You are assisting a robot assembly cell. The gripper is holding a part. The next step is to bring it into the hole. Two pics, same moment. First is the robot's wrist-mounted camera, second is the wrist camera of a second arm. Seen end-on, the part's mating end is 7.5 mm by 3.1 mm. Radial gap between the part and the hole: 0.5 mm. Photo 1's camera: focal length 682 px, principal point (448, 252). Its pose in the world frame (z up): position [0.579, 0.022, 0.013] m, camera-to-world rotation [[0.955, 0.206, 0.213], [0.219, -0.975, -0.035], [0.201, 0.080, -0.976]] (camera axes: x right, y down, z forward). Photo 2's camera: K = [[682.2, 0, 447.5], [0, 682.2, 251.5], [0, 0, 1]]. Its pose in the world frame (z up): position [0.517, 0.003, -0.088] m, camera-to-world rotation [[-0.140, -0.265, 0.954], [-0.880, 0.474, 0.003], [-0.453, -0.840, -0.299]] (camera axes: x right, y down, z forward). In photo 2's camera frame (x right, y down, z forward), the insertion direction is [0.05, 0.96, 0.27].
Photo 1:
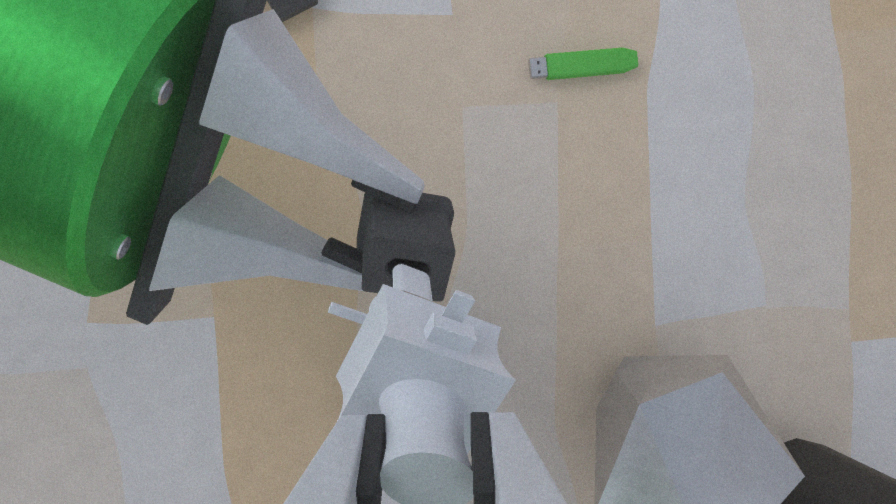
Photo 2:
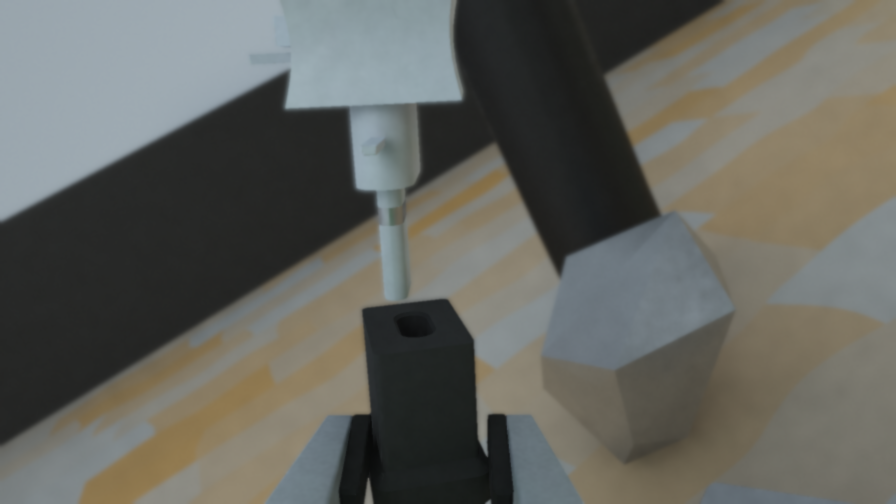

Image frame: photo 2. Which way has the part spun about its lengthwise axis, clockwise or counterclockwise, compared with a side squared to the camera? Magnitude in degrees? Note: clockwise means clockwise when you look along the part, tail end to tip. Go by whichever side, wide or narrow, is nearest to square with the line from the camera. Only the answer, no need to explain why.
Clockwise, 7 deg
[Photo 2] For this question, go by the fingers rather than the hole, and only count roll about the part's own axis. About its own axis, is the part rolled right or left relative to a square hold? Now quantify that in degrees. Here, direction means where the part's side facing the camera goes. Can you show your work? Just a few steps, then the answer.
Across its tip, its midline runs from (386, 292) to (410, 291)
Square in the fingers, that would run from (387, 293) to (409, 289)
So it's rolled about 27° left
So: Left, 27 deg
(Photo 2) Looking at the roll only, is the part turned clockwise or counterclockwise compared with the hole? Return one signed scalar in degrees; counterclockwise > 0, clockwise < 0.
-14
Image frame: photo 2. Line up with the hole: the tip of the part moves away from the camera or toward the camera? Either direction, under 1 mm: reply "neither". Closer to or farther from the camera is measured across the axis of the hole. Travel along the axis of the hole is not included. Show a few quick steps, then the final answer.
Photo 2: tip at (398, 291), hole at (414, 323)
Photo 1: tip at (411, 274), hole at (408, 270)
Let g be the gap along the axis, d the offset away from photo 2's camera, and s the offset to the right in photo 2
s ≈ -1.8 mm
In photo 2 it looks 4.3 mm out along the axis: 0.93 g + 0.37 d = 4.3
In photo 1 it looks 0.4 mm across the axis (right is positive): 0.93 d - 0.38 s = 0.4
Solving: g = 4.7 mm, d = -0.3 mm
So: neither
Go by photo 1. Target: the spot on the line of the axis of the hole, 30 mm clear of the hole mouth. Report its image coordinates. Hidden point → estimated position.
(416, 363)
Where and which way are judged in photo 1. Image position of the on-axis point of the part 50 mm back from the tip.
(428, 471)
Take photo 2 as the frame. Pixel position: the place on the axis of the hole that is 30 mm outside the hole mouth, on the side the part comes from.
(398, 92)
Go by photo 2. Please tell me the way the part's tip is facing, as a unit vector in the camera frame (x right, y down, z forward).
[0.05, 0.96, 0.27]
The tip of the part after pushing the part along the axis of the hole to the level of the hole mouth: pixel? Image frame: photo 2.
(400, 325)
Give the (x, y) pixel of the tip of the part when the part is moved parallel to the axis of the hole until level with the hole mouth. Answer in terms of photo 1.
(409, 262)
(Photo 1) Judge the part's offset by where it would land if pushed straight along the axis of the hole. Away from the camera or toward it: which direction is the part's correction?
Away from the camera.
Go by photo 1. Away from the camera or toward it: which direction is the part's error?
Toward the camera.
